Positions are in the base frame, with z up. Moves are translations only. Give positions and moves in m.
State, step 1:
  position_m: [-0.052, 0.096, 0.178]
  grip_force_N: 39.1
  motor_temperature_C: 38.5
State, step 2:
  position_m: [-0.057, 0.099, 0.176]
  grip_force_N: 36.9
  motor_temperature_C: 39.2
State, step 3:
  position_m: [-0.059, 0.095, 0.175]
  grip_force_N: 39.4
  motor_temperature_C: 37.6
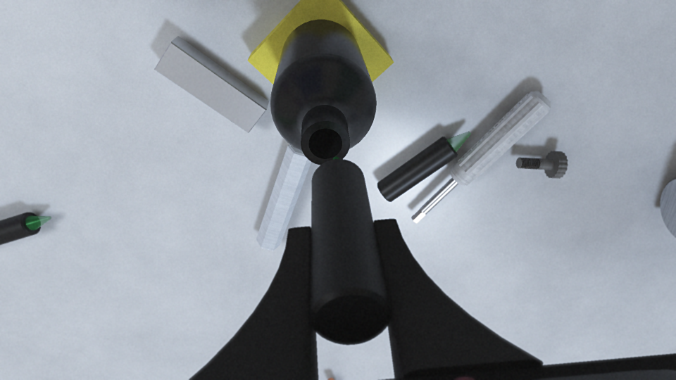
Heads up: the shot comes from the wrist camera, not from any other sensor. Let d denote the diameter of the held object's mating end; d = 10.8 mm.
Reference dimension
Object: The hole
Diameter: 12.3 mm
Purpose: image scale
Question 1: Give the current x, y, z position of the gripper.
[-0.059, 0.095, 0.175]

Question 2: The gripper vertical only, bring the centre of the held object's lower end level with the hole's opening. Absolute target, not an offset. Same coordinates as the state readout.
[-0.059, 0.095, 0.167]

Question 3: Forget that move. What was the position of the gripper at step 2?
[-0.057, 0.099, 0.176]

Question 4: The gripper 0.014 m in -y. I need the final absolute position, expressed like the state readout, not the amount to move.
[-0.059, 0.081, 0.175]

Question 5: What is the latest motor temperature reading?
37.6 C
